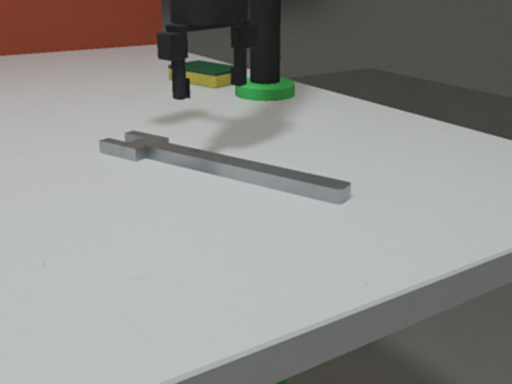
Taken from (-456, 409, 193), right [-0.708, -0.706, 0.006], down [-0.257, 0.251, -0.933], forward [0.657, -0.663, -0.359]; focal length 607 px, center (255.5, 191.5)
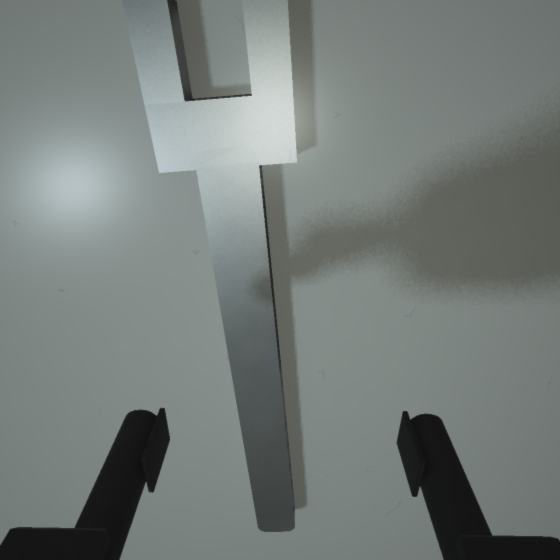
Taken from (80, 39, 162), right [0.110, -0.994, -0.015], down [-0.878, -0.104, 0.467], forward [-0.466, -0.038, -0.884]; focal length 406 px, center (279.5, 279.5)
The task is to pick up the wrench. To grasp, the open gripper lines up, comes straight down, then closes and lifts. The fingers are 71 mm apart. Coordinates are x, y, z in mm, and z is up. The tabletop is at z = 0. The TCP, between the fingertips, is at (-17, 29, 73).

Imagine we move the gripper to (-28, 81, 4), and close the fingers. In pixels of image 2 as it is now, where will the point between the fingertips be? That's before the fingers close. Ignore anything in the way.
(169, 316)

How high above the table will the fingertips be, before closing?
4 mm

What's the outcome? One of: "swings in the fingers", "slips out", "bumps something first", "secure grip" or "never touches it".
bumps something first
